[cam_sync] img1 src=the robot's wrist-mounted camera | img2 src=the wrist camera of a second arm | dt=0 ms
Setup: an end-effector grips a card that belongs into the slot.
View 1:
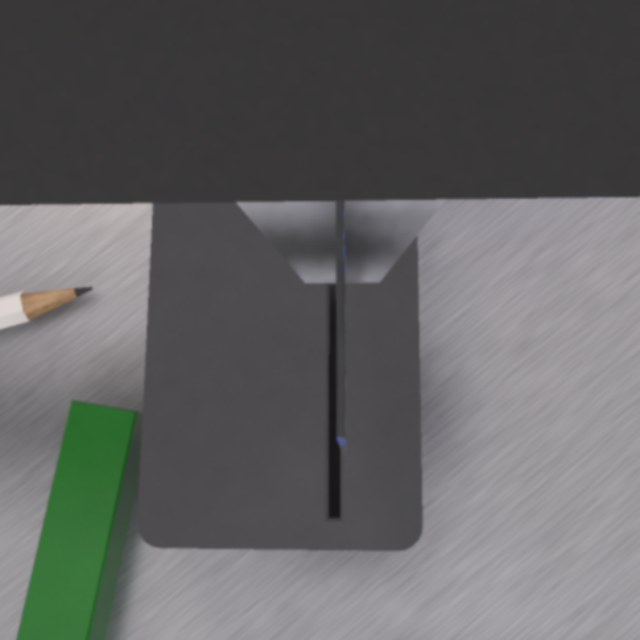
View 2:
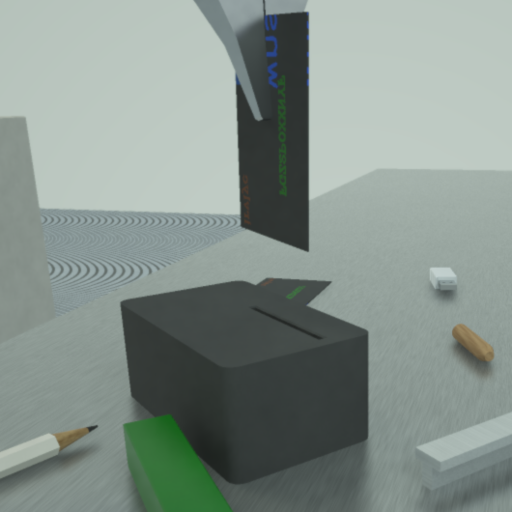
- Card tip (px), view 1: (344, 321)
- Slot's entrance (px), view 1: (334, 397)
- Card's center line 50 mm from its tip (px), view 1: (342, 267)
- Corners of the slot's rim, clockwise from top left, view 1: (329, 283), (340, 283), (340, 518), (328, 518)
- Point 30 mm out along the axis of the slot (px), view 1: (332, 378)
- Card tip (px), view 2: (272, 238)
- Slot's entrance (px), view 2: (284, 321)
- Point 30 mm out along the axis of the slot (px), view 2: (282, 251)
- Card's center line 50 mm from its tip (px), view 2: (270, 114)
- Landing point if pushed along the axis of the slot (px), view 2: (276, 314)
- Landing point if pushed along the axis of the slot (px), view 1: (344, 350)
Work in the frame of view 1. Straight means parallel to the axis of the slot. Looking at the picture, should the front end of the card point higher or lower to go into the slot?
lower
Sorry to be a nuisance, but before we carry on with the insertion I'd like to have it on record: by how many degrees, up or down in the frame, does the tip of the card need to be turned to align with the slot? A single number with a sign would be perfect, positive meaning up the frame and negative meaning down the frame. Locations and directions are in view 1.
-3°
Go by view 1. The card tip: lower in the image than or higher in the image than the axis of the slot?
Higher
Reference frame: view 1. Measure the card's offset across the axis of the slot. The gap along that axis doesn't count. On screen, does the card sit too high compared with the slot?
Yes
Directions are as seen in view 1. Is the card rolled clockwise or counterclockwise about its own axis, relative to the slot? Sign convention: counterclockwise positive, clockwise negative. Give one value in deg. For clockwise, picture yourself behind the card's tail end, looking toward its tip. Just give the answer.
0
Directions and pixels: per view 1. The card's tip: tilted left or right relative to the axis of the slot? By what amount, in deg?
0 degrees
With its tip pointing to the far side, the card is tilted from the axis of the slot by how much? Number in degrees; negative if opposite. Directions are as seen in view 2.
2
